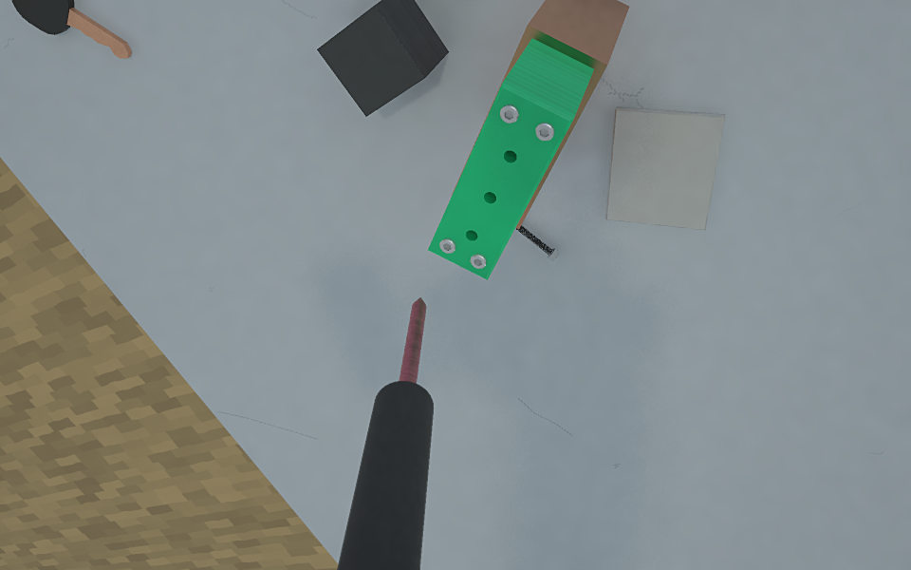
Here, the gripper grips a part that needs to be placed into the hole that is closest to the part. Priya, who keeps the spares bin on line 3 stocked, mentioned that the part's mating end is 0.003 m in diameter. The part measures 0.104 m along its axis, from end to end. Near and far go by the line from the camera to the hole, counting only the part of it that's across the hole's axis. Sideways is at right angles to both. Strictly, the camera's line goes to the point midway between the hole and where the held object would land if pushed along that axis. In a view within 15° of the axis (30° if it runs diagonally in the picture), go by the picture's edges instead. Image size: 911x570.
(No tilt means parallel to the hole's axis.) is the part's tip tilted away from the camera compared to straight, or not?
yes
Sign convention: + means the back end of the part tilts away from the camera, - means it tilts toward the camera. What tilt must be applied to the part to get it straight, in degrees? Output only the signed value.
+17
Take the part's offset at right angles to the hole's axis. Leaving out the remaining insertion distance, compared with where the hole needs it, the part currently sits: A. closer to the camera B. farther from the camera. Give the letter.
B
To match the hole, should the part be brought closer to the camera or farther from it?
Closer
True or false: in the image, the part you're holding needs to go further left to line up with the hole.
False
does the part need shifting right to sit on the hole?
yes
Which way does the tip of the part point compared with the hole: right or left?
Left
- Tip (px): (420, 298)
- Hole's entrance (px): (490, 197)
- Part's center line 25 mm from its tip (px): (411, 356)
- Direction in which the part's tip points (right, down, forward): [0.02, -0.40, 0.92]
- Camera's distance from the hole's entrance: 19.2 cm
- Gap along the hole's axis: 0.045 m
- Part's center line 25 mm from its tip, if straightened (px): (377, 376)
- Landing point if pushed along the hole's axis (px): (477, 196)
